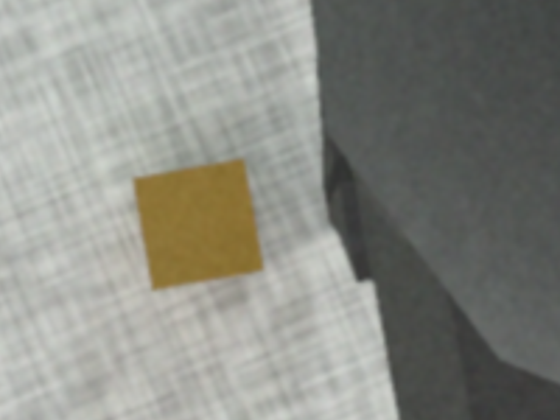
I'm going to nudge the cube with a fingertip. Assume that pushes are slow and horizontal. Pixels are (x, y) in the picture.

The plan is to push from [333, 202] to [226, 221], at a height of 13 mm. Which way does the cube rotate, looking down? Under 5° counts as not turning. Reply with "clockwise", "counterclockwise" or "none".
none

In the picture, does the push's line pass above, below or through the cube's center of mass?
Through it

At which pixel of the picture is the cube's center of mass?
[196, 227]

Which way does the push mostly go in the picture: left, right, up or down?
left
